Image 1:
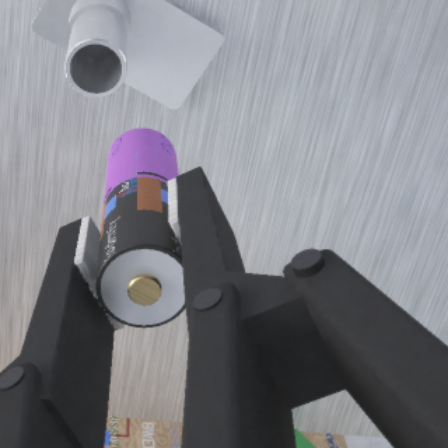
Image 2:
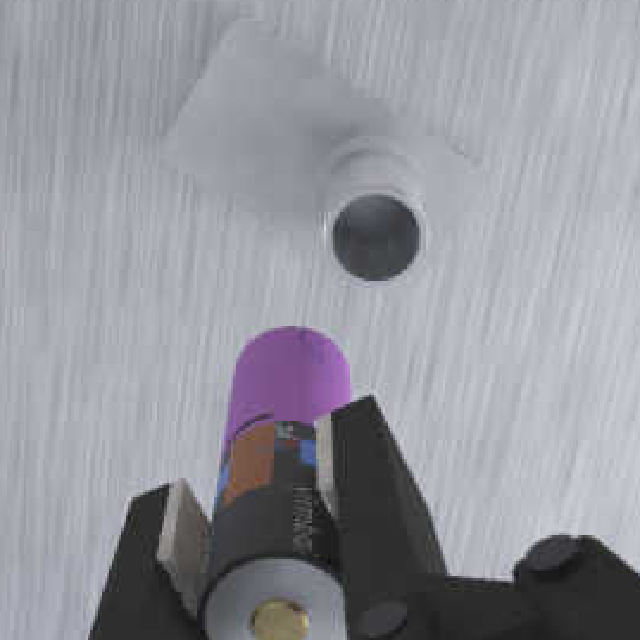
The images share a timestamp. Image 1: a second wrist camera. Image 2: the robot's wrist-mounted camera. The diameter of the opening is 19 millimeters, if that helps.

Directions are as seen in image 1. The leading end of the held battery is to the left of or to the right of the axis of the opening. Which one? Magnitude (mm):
15.0 mm right
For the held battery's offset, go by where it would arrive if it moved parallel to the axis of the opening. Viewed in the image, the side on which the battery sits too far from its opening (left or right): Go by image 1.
Right
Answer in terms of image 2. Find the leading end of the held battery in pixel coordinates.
(291, 379)
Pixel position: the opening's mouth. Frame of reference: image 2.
(375, 238)
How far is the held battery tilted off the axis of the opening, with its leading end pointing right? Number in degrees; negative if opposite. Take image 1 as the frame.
1
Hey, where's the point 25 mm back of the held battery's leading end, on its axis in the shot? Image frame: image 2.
(288, 453)
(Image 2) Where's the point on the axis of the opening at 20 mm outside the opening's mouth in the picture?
(378, 260)
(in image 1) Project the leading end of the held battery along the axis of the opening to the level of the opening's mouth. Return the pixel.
(137, 57)
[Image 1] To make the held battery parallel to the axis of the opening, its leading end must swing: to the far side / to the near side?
Near side
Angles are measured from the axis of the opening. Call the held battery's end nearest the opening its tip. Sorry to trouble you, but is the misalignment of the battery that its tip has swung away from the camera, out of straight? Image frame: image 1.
Yes
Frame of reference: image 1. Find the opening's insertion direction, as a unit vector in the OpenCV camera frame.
[-0.03, -0.48, 0.88]
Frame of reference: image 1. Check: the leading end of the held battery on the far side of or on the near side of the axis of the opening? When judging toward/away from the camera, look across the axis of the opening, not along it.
Near side
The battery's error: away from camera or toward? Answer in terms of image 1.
Toward the camera.
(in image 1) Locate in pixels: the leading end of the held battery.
(142, 159)
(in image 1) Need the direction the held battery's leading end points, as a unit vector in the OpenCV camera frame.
[-0.02, -0.40, 0.92]
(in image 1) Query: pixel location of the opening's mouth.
(95, 69)
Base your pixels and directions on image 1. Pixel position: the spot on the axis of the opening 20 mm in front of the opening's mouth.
(93, 89)
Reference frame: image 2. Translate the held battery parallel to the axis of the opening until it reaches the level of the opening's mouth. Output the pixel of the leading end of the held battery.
(304, 257)
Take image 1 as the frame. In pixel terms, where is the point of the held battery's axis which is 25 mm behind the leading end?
(143, 199)
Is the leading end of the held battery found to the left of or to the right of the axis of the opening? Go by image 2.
Left
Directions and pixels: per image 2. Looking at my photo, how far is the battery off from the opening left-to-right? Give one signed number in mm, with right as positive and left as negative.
-15.3 mm
